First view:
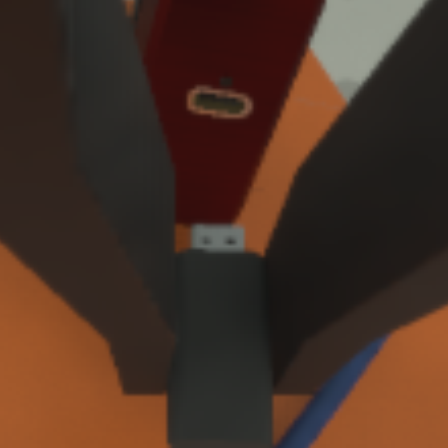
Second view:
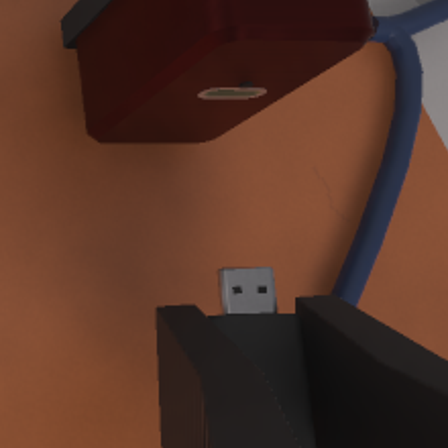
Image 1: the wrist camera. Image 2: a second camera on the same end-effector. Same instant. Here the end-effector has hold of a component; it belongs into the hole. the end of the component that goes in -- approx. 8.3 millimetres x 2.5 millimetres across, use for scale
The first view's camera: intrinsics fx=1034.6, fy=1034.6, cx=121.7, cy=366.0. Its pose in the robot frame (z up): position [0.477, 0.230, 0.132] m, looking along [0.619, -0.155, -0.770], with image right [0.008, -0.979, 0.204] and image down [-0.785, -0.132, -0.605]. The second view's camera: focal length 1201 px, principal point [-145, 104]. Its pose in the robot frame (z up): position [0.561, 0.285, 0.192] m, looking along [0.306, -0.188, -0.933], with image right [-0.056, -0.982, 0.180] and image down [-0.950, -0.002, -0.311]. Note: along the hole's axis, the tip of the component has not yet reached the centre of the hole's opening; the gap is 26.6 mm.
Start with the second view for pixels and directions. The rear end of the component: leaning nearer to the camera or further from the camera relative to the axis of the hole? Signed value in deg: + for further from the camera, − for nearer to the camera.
2.9
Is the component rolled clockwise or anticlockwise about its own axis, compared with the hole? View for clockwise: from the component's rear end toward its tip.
Anticlockwise
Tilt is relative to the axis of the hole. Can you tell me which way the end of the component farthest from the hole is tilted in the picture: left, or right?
Left
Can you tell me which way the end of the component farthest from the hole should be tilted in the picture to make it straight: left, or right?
Right
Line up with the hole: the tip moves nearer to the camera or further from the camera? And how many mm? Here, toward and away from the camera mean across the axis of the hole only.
Nearer, 2.4 mm
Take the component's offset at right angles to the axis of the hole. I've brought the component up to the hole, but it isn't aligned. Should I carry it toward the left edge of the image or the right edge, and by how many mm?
The right edge, 2.2 mm
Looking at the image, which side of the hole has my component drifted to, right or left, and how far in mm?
Left, 2.2 mm
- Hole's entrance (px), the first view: [219, 103]
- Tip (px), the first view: [217, 229]
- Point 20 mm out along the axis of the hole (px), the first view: [225, 185]
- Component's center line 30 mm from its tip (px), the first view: [219, 397]
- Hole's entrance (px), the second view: [232, 93]
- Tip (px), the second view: [244, 268]
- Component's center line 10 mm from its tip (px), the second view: [251, 336]
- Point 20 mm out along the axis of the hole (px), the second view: [252, 220]
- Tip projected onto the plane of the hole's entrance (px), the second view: [218, 99]
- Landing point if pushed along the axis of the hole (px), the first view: [209, 117]
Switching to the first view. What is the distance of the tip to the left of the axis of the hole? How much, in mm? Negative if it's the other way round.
1.7
